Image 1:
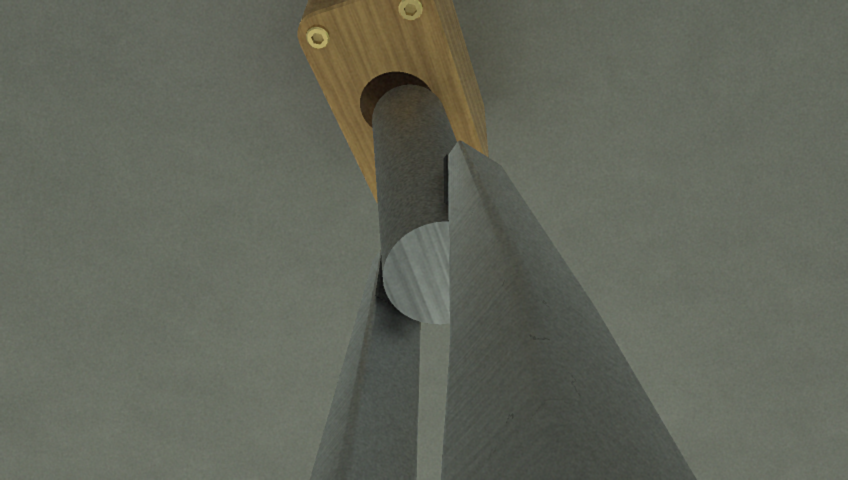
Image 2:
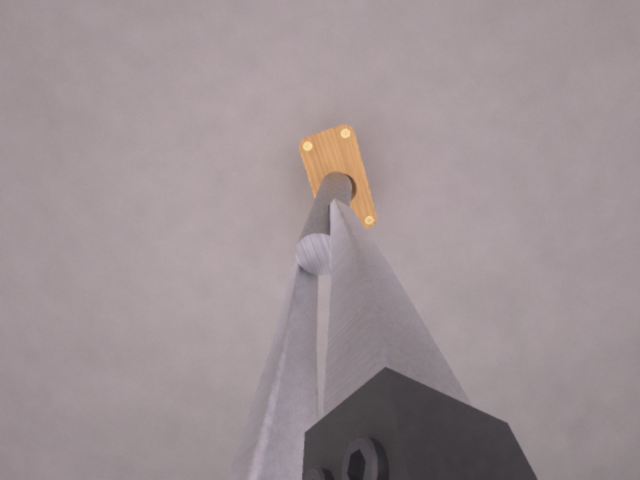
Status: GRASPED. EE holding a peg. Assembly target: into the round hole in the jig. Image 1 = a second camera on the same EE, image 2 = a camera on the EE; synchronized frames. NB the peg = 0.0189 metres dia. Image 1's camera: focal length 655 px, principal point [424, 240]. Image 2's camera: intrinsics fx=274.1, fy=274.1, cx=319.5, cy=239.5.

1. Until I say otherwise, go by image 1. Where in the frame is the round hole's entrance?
[397, 105]

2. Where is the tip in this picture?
[409, 121]

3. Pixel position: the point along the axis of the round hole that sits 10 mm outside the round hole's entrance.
[395, 127]

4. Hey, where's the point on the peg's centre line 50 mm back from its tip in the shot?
[428, 207]

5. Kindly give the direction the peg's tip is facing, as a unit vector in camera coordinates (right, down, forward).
[-0.09, -0.48, 0.87]

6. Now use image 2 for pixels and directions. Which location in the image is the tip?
[336, 187]

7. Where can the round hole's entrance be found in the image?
[340, 189]

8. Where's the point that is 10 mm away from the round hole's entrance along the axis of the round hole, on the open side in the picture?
[341, 191]

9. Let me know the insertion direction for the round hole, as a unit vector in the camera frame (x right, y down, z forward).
[0.02, -0.29, 0.96]

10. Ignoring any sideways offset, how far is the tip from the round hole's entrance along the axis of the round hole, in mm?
4.2 mm

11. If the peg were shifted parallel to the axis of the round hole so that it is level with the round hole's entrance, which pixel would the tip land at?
[335, 186]

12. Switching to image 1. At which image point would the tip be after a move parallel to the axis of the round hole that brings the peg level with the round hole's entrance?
[409, 112]

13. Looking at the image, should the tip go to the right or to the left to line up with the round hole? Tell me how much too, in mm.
left, 3.3 mm

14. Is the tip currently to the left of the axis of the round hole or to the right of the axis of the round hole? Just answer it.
right

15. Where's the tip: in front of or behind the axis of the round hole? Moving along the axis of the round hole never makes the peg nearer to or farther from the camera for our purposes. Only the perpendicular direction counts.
behind

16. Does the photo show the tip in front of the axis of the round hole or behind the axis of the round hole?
behind

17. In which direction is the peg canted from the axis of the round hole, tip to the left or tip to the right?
left

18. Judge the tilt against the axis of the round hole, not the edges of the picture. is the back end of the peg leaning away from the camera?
no

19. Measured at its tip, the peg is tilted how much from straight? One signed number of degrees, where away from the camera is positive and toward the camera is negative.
+14°
